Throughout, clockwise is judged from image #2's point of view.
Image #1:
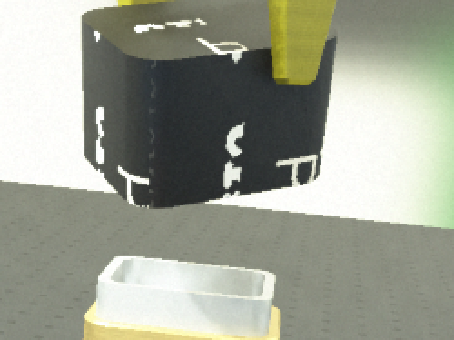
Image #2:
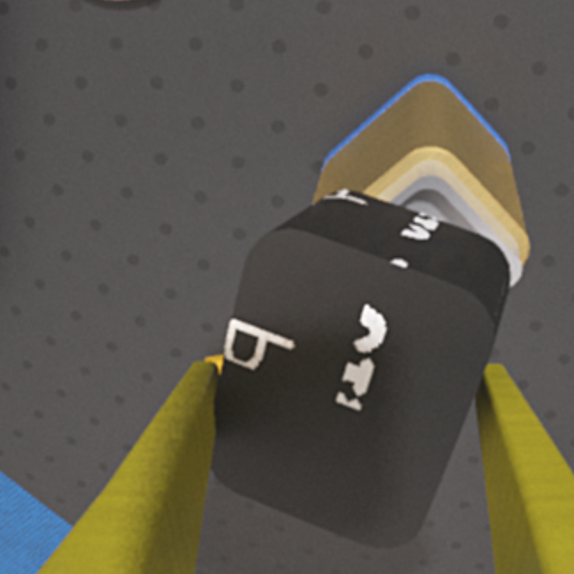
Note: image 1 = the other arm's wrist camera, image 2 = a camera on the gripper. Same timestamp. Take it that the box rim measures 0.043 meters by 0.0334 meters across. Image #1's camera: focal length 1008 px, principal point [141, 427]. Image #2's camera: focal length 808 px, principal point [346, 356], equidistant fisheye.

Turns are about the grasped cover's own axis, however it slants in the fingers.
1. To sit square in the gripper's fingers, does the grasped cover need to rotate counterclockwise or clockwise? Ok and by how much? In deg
Counterclockwise, 15°
